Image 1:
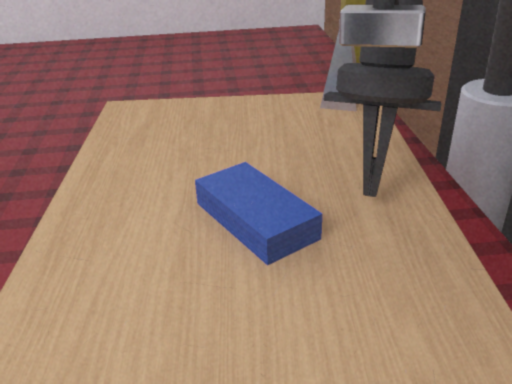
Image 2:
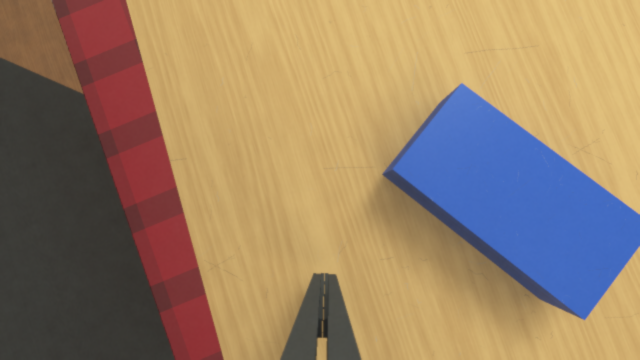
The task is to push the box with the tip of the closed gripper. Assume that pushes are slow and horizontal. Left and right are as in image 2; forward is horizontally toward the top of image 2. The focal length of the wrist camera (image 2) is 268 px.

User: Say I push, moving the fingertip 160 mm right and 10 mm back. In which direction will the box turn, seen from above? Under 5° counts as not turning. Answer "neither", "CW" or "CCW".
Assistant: CCW

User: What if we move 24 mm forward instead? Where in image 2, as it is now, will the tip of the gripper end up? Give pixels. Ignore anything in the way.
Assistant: [324, 235]

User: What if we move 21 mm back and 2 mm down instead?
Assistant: [324, 319]

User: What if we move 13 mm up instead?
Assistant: [324, 288]
